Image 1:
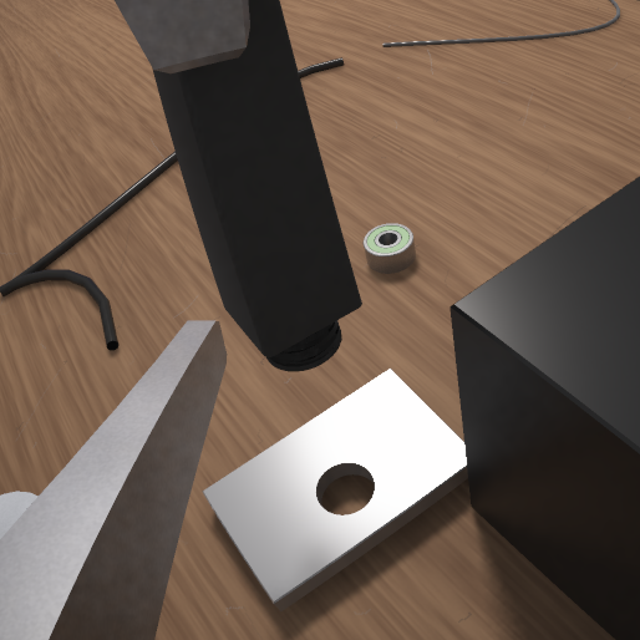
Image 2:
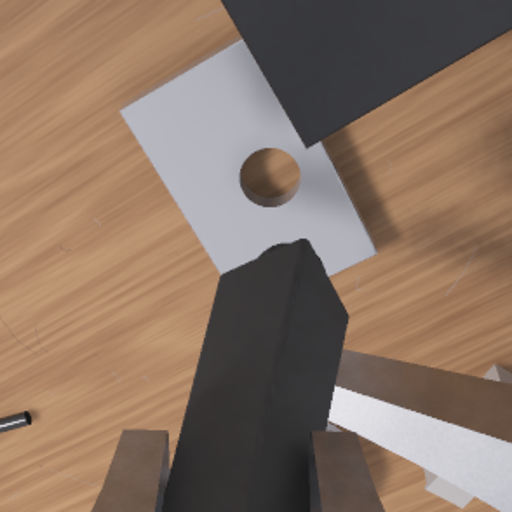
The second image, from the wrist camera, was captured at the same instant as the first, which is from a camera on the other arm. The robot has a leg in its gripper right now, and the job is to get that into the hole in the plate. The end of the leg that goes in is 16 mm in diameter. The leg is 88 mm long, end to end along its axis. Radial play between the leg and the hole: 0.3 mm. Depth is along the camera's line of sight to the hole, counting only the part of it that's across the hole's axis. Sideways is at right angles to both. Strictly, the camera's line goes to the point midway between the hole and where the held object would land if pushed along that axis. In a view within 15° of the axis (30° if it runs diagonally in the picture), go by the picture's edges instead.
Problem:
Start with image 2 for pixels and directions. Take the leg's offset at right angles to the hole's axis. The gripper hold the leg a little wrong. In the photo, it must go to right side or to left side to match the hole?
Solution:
Left side
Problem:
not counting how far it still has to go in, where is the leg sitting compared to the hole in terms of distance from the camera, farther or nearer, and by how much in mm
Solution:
nearer, 4.4 mm
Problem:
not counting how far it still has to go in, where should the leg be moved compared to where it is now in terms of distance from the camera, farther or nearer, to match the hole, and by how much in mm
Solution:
farther, 4.4 mm
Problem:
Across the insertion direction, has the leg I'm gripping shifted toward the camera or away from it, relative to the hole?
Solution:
It has shifted toward the camera.
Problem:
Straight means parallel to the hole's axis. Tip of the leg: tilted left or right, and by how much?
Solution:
Right by 6°
